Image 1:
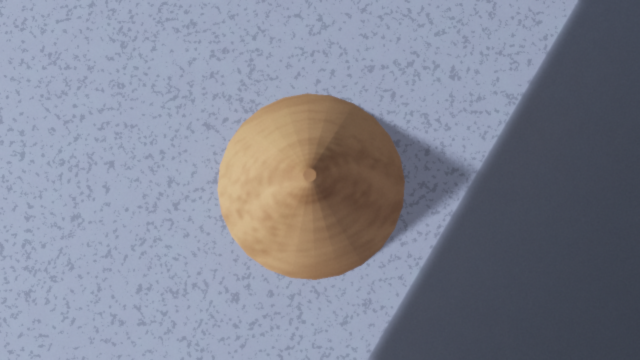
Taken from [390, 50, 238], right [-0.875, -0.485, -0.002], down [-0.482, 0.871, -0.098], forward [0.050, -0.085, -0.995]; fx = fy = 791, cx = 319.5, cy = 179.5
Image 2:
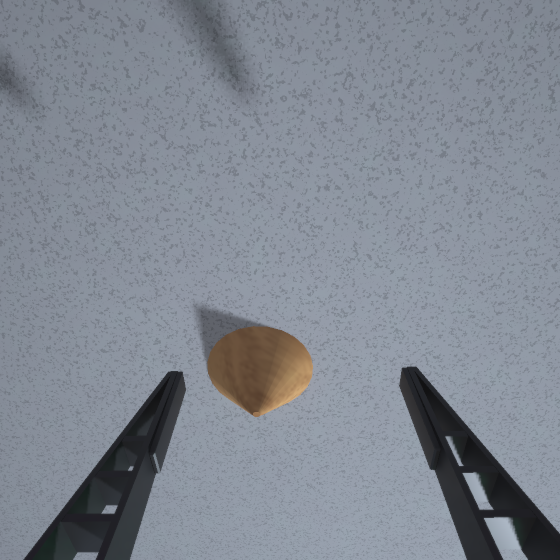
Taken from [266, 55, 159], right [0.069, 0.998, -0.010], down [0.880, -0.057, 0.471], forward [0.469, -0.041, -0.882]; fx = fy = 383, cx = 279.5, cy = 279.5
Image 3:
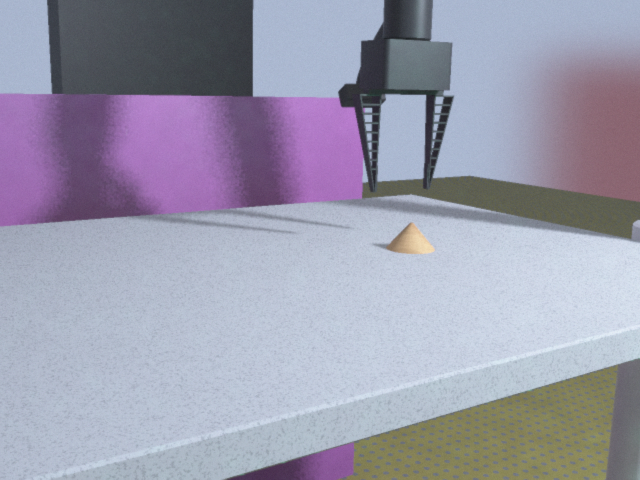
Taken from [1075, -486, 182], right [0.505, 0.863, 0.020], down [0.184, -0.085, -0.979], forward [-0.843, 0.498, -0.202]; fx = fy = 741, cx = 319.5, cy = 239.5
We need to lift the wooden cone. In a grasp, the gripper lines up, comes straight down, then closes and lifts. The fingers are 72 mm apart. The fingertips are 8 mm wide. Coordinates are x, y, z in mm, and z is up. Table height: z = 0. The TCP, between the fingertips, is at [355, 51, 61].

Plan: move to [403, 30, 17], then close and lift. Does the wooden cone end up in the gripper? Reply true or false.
false

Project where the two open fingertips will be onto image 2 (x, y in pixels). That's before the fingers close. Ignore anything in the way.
[179, 392] and [324, 389]
